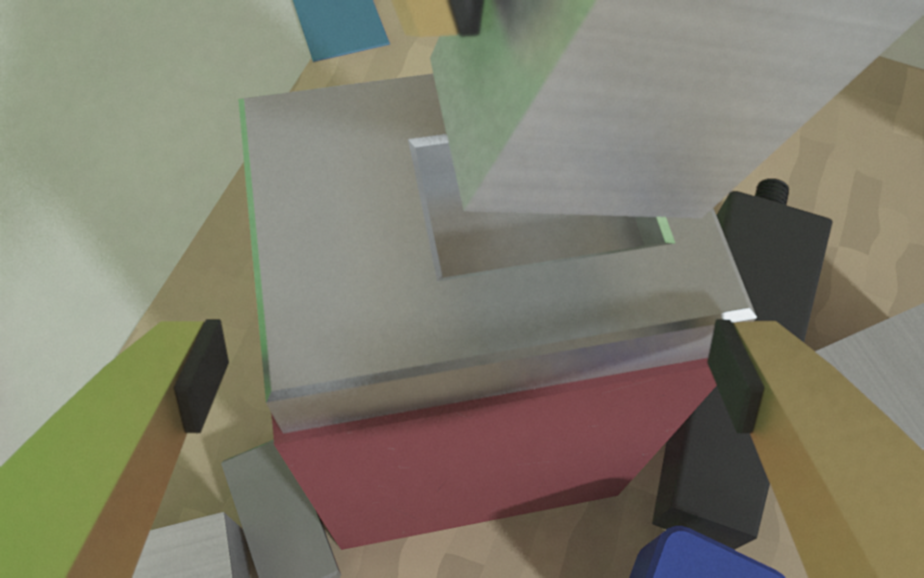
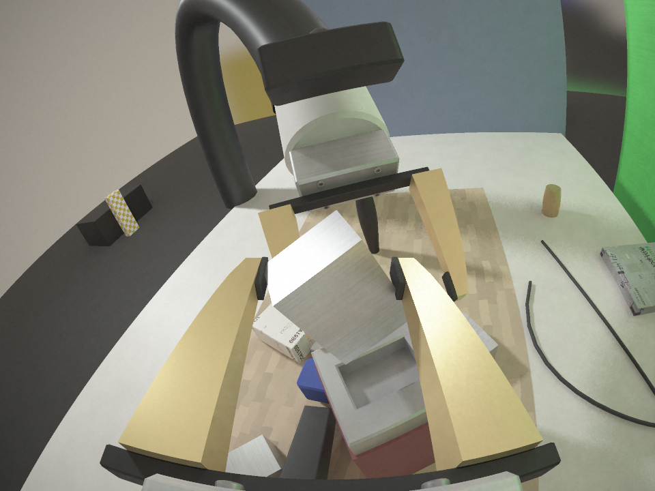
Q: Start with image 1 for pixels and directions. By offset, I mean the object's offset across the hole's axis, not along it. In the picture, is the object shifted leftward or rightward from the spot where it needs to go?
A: It's shifted rightward.
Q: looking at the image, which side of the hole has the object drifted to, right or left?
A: right
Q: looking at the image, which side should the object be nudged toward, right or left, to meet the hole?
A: left
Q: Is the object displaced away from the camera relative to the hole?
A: No
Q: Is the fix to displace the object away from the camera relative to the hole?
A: Yes
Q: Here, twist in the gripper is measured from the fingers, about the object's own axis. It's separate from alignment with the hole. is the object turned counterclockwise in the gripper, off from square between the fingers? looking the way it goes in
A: yes
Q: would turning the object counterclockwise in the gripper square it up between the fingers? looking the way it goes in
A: no
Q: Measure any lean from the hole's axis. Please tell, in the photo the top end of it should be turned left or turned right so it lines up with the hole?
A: left
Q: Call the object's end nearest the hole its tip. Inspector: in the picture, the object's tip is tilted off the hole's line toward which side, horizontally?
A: Left
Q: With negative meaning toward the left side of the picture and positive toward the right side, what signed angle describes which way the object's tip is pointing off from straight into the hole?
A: -17°
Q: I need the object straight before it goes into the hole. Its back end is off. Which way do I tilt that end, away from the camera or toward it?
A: Toward the camera.
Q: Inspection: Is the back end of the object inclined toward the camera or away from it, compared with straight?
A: The back end is inclined 7° away from the camera.
